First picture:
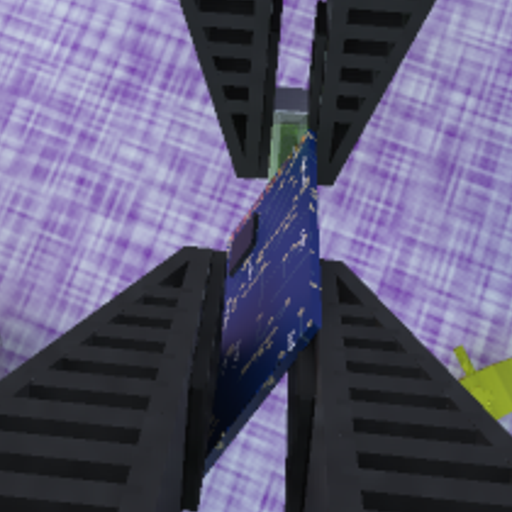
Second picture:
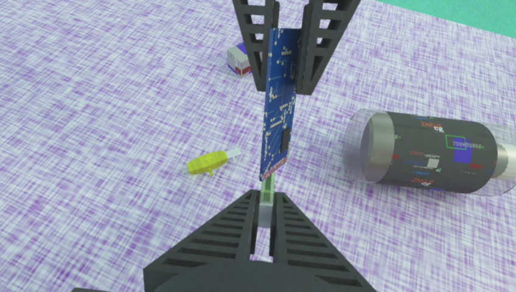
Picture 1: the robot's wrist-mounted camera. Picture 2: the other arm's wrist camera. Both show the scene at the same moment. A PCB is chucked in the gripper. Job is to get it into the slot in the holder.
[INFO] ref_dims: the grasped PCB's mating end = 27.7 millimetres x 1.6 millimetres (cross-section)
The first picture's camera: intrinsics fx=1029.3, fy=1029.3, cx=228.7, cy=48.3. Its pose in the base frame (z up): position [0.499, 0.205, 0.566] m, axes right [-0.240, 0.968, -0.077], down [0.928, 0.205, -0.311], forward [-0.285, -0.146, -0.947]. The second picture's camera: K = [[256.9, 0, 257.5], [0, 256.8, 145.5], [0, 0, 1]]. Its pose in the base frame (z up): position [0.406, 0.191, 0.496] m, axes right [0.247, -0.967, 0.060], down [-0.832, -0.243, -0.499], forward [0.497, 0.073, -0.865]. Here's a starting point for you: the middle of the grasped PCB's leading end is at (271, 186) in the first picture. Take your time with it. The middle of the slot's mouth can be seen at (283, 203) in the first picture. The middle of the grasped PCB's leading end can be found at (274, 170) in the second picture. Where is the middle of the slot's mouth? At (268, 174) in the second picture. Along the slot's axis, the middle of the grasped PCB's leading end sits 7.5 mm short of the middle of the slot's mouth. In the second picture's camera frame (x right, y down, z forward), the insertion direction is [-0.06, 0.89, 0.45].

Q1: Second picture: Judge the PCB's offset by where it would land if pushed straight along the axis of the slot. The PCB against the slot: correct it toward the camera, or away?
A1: away
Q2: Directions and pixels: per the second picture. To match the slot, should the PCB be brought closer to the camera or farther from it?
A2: Farther
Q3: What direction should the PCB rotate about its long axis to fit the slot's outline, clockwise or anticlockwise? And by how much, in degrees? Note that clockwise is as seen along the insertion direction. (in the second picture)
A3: 29° anticlockwise
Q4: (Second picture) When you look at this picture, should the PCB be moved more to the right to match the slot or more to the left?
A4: left
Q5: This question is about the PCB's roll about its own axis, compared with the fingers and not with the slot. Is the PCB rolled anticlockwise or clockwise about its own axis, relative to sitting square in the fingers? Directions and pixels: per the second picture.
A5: Clockwise
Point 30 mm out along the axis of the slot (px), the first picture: (280, 274)
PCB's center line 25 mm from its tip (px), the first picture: (266, 245)
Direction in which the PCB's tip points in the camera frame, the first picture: [0.07, -0.26, 0.96]
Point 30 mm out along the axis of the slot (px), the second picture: (273, 126)
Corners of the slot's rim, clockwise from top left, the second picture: (267, 162), (272, 162), (270, 190), (264, 189)
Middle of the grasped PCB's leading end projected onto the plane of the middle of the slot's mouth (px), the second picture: (273, 181)
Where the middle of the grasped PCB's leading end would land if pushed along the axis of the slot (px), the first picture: (272, 171)
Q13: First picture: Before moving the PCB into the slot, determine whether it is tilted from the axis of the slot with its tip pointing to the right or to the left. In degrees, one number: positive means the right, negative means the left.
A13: 0
